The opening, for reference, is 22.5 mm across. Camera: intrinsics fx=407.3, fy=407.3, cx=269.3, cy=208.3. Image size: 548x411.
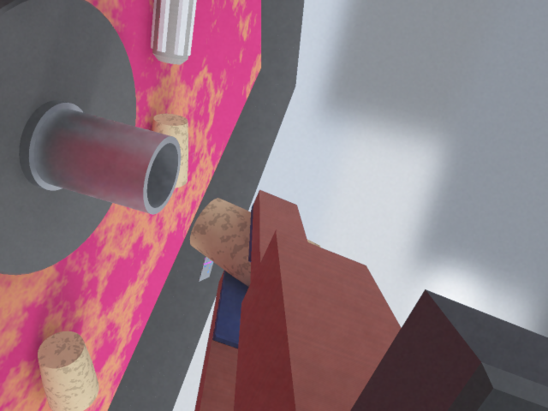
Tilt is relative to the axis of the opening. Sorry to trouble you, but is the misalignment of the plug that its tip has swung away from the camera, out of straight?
Yes
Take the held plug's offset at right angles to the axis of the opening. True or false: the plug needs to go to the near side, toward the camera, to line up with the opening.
True
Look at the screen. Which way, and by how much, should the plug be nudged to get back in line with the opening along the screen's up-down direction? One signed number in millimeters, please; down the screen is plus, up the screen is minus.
-11.1 mm
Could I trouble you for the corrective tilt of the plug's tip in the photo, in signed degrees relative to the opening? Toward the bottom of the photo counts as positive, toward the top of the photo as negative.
+12.6°
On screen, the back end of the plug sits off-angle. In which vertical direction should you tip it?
Up
